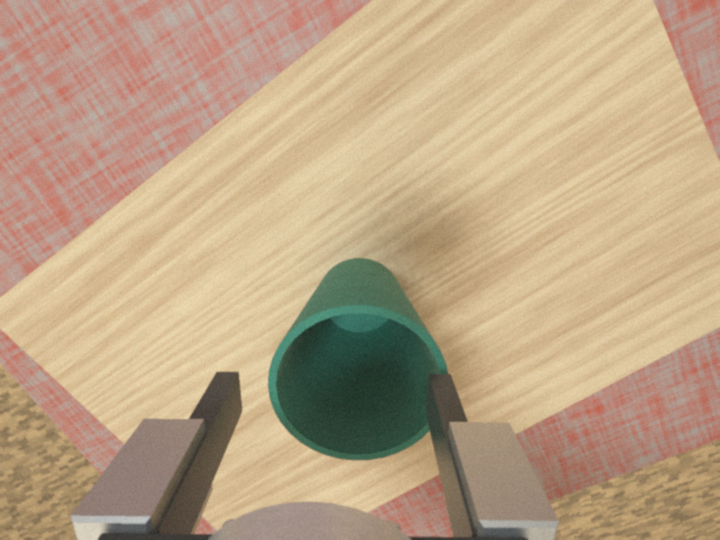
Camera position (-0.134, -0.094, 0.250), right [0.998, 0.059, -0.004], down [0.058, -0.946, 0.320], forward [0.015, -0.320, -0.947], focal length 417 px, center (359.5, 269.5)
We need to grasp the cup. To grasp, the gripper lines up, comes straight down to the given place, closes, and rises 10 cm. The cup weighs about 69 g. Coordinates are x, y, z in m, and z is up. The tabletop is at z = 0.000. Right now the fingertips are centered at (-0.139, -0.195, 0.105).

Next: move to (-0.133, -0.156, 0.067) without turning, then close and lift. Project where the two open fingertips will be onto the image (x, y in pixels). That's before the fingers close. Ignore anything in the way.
(275, 269) and (436, 271)

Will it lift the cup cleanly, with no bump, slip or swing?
No
